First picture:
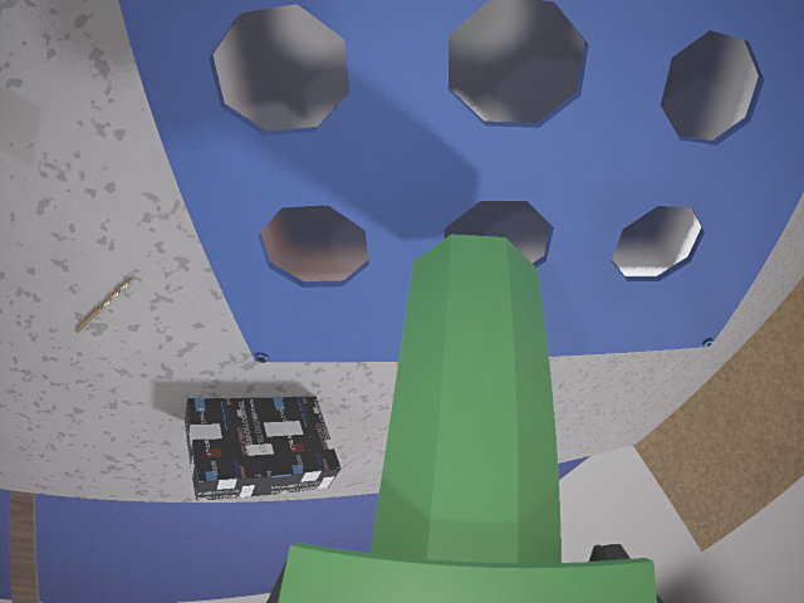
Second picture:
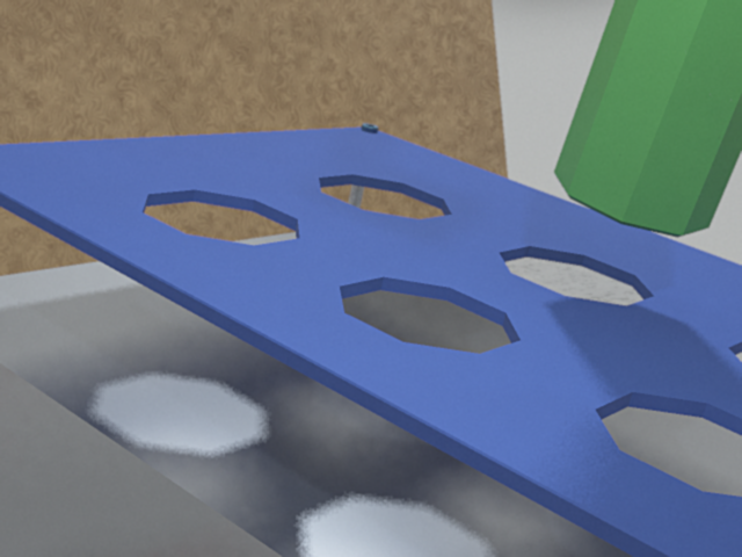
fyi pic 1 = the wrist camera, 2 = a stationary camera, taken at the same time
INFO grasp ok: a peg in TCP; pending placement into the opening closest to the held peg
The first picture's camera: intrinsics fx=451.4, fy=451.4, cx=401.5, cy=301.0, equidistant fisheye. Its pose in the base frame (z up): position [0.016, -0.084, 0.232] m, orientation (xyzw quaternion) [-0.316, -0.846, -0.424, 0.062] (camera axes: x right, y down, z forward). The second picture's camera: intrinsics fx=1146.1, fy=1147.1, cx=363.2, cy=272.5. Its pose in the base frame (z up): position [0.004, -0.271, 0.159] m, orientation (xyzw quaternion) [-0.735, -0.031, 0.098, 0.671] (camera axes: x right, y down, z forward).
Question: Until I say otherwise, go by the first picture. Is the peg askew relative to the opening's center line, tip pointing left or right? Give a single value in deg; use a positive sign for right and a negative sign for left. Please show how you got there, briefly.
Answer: Tip at [473, 280]
50 mm back along its center line: [471, 419]
If it were straight, that would be at [491, 421]
The difference has a component of 19.6 px left
At about 3.93 px/mm, that's 19.6 / 3.93 = 5.0 mm
Its tail end leans asin(5.0 / 50) = 6° that way, so its tip points right
So: 6
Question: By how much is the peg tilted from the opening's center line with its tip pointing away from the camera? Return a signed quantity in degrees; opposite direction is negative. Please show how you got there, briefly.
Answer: If it were straight, the peg would be seen about 46° from end-on
It's seen about 44° from end-on
Its tail end leans 46 - 44 = 2° towards the camera, so its tip points away from the camera
So: 2
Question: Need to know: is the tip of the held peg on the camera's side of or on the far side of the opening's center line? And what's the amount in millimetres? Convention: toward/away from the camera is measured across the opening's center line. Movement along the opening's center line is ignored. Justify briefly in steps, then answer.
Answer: The first picture: tip at [473, 280], opening at [498, 245]
The second picture: tip at [628, 203], opening at [575, 274]
Let g be the gap along the axis, d the offset away from the first picture's camera, and s the offset to the right in the first picture
s ≈ -10.7 mm
In the first picture it looks 9.5 mm out along the axis: 0.67 g + 0.74 d + 0.03 s = 9.5
In the second picture it looks 21.2 mm out along the axis: 0.96 g + 0.27 d + 0.06 s = 21.2
Solving: g = 25.5 mm, d = -9.8 mm
So: camera's side, 9.8 mm
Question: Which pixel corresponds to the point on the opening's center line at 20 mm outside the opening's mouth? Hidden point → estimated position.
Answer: [506, 283]
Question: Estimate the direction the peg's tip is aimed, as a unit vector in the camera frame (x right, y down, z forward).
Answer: [0.11, -0.72, 0.68]
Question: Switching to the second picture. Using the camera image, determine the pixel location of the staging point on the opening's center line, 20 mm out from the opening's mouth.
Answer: [594, 205]
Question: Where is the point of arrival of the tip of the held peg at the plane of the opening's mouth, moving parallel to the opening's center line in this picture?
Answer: [603, 294]
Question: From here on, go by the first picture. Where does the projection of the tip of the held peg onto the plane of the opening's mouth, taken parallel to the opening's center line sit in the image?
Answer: [466, 231]
